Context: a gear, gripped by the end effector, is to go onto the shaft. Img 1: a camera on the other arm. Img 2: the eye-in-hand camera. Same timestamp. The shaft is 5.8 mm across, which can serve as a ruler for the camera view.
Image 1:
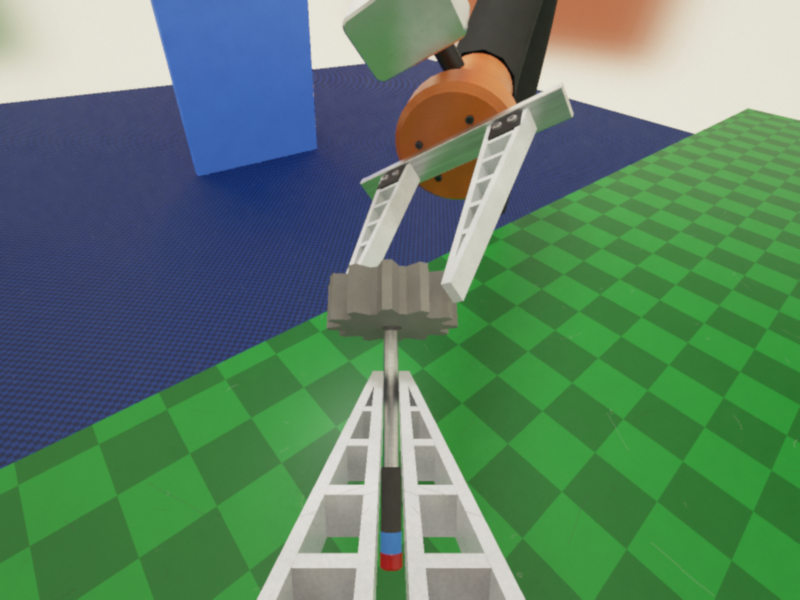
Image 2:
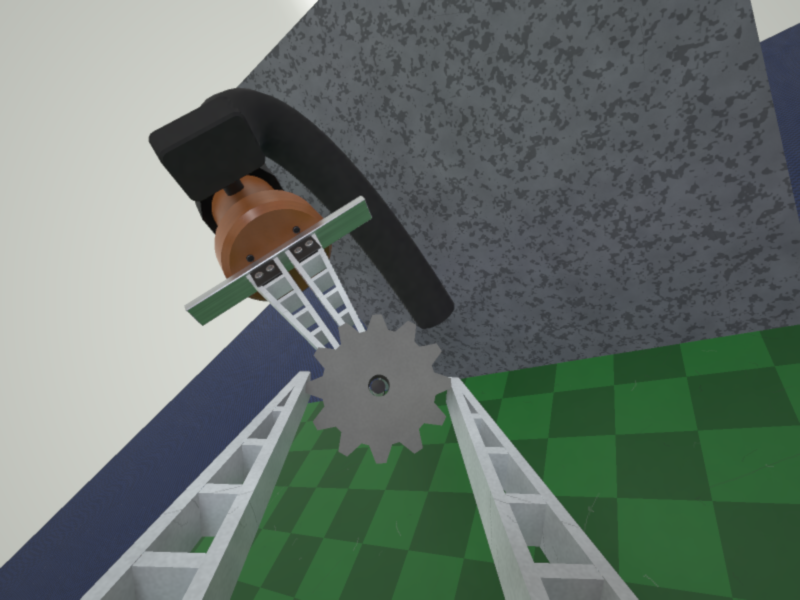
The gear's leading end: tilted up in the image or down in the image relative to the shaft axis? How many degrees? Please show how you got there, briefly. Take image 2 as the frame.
Leading end at [378, 388]
10 mm back along its center line: [378, 386]
If it were straight, that would be at [378, 386]
The difference has a component of 0.0 px down in the image
At about 2.73 px/mm, that's 0.0 / 2.73 = 0.0 mm
Its back end leans asin(0.0 / 10) = 0° that way
Final answer: 0 deg
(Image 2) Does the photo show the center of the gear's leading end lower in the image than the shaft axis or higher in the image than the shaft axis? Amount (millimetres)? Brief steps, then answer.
Leading end at [378, 388], shaft at [378, 386]
Gap along the axis ≈ 1.8 mm
Pushed straight on, it lands at [378, 388]
Its miss has a component of 2.0 px down in the image
Scale that way ≈ 2.54 px/mm
Offset = 2.0 / 2.54 = 0.8 mm
Final answer: 0.8 mm lower
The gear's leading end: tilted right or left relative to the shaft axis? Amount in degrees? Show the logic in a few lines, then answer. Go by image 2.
Leading end at [378, 388]
10 mm back along its center line: [378, 386]
If it were straight, that would be at [378, 386]
The difference has a component of 0.0 px right
At about 2.68 px/mm, that's 0.0 / 2.68 = 0.0 mm
Its back end leans asin(0.0 / 10) = 0° that way
Final answer: 0 deg
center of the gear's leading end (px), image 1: [391, 328]
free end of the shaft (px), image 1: [391, 331]
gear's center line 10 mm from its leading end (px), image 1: [391, 303]
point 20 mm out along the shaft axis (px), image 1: [391, 284]
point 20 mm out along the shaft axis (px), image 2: [378, 383]
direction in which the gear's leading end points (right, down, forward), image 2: [-0.03, 0.26, 0.96]
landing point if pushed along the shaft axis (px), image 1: [391, 332]
